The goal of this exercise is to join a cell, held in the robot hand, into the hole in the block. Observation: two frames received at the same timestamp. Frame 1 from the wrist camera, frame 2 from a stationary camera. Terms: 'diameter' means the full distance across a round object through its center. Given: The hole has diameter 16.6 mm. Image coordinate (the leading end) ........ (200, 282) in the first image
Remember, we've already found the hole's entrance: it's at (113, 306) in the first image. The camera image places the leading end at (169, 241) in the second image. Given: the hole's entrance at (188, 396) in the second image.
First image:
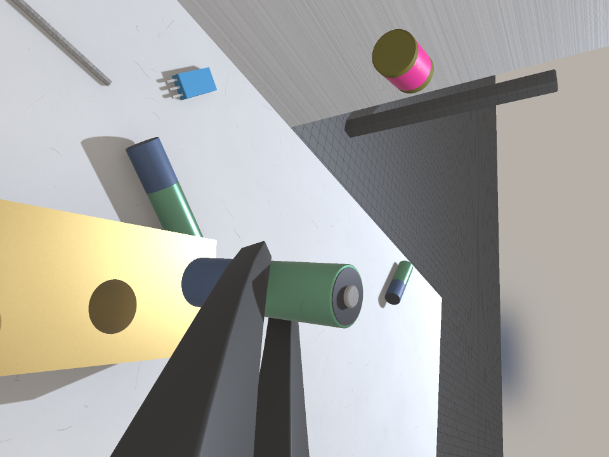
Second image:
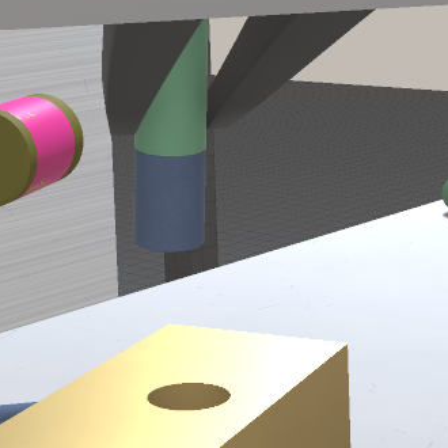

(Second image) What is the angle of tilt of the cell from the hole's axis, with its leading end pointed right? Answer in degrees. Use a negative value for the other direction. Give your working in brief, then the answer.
Leading end at (169, 241)
30 mm back along its center line: (170, 97)
If it were straight, that would be at (163, 94)
The difference has a component of 7.8 px right
At about 5.02 px/mm, that's 7.8 / 5.02 = 1.6 mm
Its rear end leans asin(1.6 / 30) = 3° that way, so its leading end points left
Answer: -3
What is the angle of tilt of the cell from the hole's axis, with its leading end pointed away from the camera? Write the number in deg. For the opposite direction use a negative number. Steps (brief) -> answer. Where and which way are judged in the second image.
If it were straight, the cell would be seen about 77° from end-on
It's seen about 71° from end-on
Its rear end leans 77 - 71 = 6° towards the camera, so its leading end points away from the camera
Answer: 6
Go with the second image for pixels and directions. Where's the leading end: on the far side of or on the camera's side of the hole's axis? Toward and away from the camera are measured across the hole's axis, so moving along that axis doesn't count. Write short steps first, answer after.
The second image: leading end at (169, 241), hole at (188, 396)
The first image: leading end at (200, 282), hole at (113, 306)
Let g be the gap along the axis, d the offset away from the second image's camera, and s the offset to the right in the second image
s ≈ -2.7 mm
In the second image it looks 30.5 mm out along the axis: 0.95 g + 0.32 d = 30.5
In the first image it looks 22.8 mm out along the axis: 0.57 g + 0.74 d + 0.37 s = 22.8
Solving: g = 28.7 mm, d = 10.0 mm
Answer: Far side
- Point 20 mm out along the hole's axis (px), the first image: (157, 306)
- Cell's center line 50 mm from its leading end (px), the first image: (348, 296)
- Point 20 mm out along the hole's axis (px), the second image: (184, 296)
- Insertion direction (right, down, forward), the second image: [0.04, 1.00, 0.09]
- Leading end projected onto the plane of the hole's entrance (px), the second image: (174, 380)
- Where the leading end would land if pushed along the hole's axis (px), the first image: (136, 284)
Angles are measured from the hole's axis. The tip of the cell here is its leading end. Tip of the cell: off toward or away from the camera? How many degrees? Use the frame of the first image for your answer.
Away, 4°
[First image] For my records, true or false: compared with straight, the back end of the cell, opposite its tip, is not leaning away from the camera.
True
